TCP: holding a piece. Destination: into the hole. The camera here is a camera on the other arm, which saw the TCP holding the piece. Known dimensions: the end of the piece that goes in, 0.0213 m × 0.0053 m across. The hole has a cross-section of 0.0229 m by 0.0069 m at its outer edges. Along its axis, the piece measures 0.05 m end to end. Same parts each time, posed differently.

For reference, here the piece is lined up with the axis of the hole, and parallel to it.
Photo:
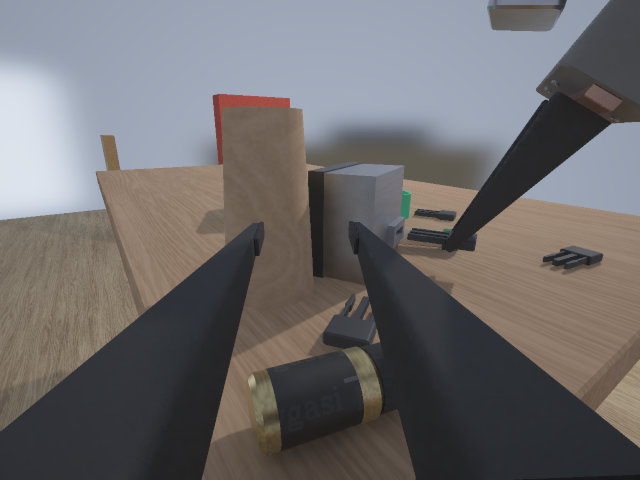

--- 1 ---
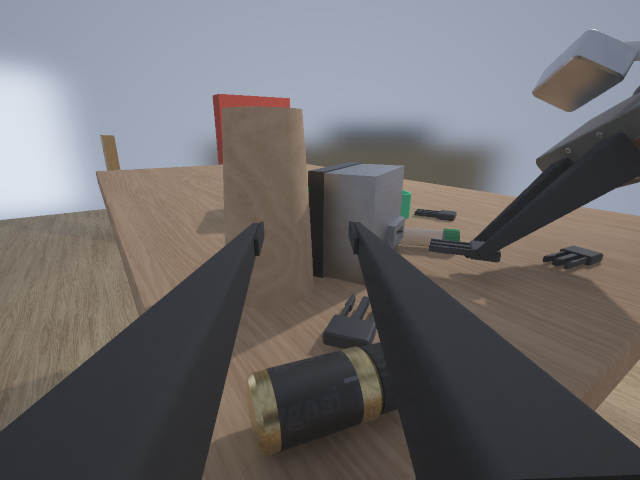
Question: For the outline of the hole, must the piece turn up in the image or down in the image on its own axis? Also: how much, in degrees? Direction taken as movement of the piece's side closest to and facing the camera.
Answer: 0 degrees
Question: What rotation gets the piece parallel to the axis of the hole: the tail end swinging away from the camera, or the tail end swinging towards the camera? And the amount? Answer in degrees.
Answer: towards, 5 degrees
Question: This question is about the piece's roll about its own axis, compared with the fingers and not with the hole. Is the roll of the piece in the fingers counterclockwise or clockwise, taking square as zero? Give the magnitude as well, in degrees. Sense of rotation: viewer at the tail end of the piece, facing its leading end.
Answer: counterclockwise, 22 degrees
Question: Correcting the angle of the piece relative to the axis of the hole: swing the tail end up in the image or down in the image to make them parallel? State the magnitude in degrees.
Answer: down, 2 degrees
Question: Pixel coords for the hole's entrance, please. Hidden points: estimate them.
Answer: [399, 232]

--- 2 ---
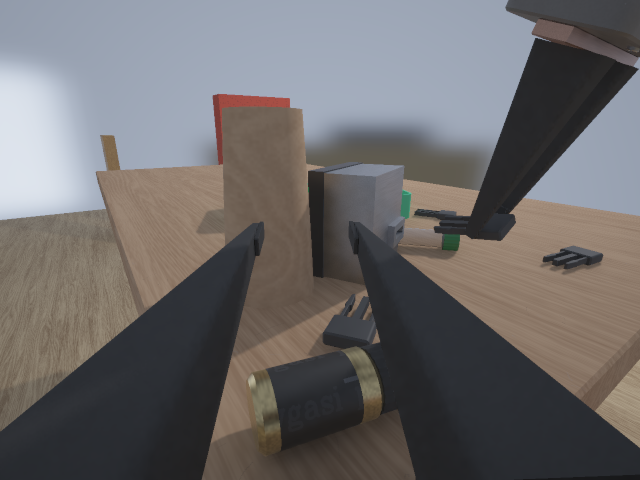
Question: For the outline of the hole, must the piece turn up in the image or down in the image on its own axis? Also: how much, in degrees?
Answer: up, 17 degrees
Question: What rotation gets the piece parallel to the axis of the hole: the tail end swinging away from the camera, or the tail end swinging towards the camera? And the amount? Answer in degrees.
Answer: away, 25 degrees
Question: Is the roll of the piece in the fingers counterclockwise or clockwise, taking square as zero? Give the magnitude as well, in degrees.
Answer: counterclockwise, 17 degrees
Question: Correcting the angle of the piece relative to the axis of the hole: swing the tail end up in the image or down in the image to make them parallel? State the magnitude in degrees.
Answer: down, 3 degrees
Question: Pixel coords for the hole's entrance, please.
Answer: [399, 232]
